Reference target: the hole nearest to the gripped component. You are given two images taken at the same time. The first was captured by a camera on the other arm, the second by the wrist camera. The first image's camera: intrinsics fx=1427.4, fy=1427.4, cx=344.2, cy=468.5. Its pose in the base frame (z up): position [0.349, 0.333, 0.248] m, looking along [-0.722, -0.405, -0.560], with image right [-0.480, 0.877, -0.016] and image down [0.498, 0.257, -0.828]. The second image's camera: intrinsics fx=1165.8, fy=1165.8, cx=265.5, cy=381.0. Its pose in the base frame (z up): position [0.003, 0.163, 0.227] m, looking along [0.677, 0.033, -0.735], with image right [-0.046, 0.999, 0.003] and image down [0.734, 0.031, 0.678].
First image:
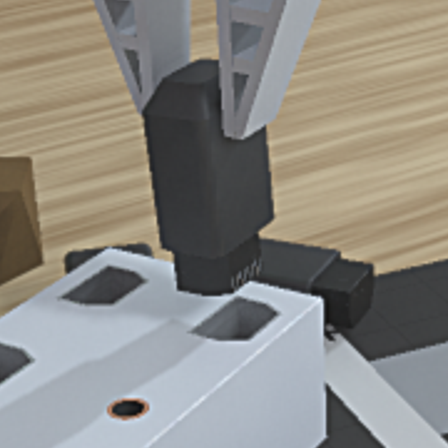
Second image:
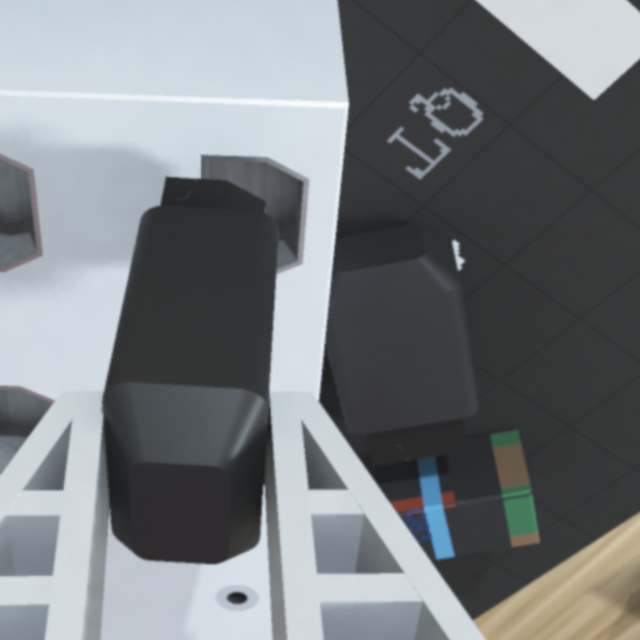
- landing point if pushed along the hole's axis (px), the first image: (226, 310)
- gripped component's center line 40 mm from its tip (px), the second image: (188, 450)

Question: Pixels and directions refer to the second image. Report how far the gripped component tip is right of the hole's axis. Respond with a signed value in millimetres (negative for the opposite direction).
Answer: -5.2
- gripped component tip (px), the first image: (223, 278)
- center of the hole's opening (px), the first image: (238, 320)
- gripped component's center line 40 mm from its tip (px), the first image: (204, 113)
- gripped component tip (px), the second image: (215, 239)

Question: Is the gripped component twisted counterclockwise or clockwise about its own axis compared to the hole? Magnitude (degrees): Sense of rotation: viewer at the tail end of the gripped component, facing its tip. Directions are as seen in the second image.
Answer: 0°
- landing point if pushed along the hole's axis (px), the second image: (217, 203)
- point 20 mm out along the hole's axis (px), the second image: (252, 308)
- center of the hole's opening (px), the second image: (253, 220)

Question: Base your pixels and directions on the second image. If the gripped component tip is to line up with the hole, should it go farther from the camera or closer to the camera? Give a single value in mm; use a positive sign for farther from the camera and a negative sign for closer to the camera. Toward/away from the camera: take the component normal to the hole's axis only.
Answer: 2.7

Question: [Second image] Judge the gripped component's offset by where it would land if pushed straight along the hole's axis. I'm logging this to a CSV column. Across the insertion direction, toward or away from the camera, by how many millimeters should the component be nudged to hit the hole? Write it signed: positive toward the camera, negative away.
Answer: -2.7

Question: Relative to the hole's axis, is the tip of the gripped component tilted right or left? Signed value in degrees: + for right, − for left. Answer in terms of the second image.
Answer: 3

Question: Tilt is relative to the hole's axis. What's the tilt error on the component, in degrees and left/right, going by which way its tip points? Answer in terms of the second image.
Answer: 3° right
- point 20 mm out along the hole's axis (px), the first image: (233, 242)

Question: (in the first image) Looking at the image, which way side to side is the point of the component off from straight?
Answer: Right

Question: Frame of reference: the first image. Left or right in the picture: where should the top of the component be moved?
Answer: Right
